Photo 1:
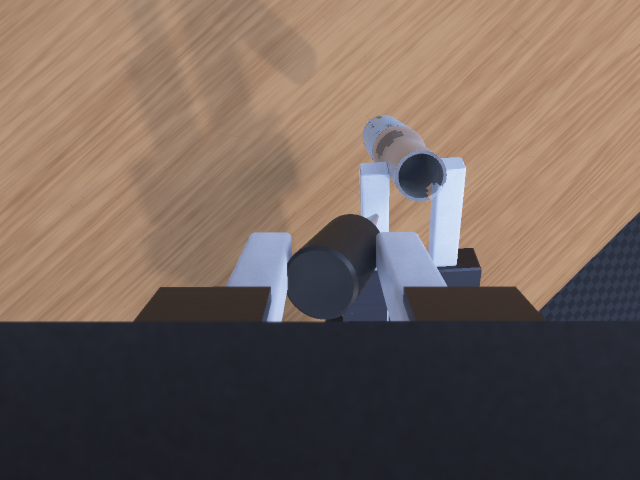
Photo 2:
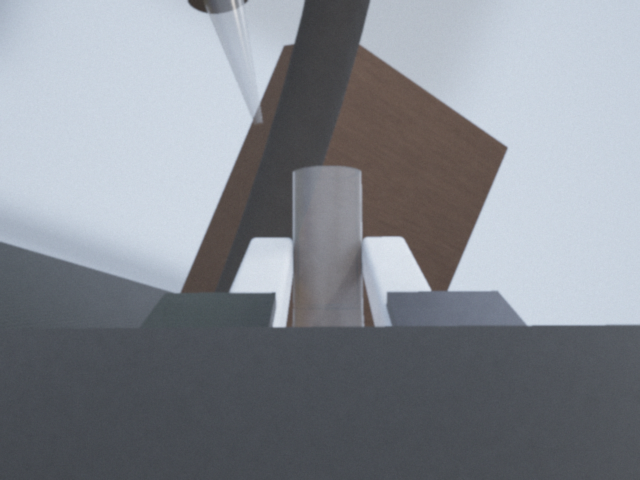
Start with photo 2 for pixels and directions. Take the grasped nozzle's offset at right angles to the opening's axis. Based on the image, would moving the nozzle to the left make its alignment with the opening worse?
Yes
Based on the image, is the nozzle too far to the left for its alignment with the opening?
Yes
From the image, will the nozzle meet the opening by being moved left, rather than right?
No
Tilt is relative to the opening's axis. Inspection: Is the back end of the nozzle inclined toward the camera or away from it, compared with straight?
The back end is inclined 2° away from the camera.
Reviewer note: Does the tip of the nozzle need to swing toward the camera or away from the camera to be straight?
The tip needs to swing 2° away from the camera.
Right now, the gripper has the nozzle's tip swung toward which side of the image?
Right
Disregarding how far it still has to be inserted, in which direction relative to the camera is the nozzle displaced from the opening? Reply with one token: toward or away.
toward
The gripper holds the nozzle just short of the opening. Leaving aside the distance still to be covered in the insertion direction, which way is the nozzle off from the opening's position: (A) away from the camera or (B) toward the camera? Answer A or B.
B
